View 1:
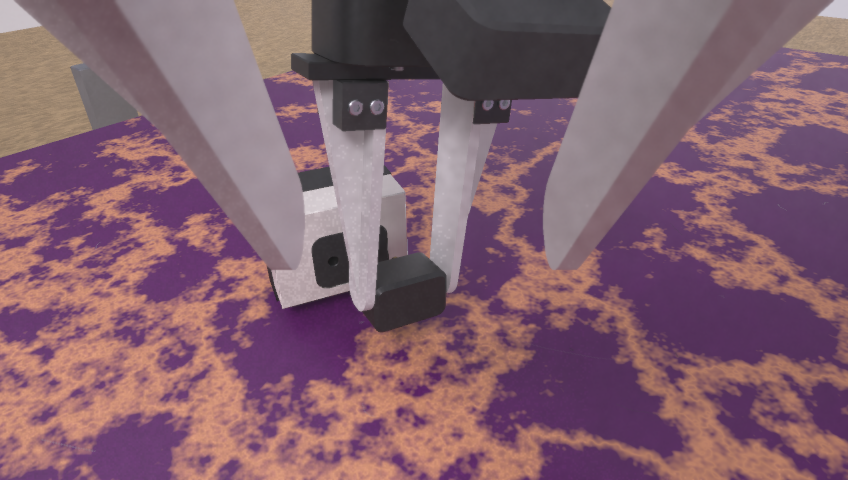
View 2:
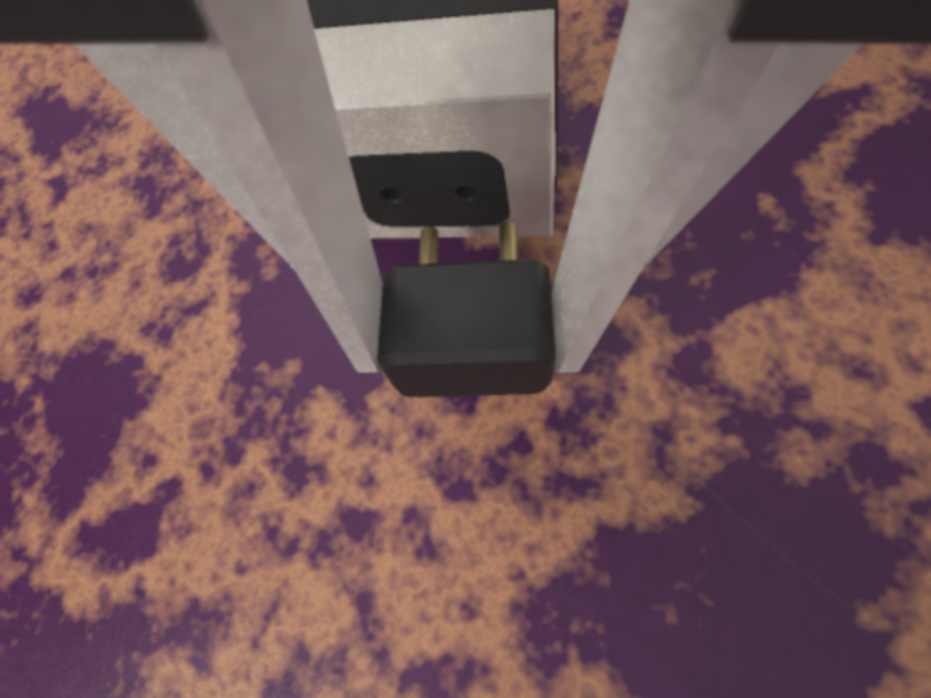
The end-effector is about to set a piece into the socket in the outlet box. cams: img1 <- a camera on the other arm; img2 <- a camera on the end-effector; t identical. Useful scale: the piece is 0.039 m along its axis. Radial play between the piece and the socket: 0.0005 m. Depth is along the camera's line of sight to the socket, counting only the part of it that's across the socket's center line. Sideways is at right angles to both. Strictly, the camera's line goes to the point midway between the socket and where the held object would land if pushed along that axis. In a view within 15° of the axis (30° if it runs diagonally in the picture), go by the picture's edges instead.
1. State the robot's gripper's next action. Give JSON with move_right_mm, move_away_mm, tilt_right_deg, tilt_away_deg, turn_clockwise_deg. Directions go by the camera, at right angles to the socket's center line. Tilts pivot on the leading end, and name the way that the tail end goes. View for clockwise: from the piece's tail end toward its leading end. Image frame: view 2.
{"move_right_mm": -10.5, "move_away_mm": 0.2, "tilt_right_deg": -4, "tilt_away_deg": 6, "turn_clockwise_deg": -4}
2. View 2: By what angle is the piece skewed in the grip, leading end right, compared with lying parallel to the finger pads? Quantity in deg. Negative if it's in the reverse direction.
0.0
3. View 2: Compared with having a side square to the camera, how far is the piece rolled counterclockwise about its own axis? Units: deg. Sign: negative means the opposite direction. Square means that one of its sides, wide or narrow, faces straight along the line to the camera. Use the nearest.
4.9
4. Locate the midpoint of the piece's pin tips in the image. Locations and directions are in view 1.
(376, 264)
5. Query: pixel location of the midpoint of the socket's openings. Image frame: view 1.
(351, 256)
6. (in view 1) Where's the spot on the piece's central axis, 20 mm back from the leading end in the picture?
(394, 283)
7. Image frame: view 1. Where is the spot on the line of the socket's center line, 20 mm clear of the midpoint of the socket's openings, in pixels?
(364, 278)
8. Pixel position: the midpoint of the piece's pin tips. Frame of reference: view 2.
(468, 228)
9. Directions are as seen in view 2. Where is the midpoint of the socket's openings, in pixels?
(428, 194)
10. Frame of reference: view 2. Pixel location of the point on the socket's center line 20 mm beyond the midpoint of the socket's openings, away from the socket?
(420, 267)
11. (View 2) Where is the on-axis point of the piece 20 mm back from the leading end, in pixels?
(468, 300)
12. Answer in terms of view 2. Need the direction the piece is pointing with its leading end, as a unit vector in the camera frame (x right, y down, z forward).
[0.00, -0.91, 0.41]
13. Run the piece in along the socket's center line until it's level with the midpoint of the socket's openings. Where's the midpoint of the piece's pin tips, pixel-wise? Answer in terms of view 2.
(471, 199)
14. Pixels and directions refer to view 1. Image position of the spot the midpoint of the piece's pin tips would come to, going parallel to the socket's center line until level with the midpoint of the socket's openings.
(371, 255)
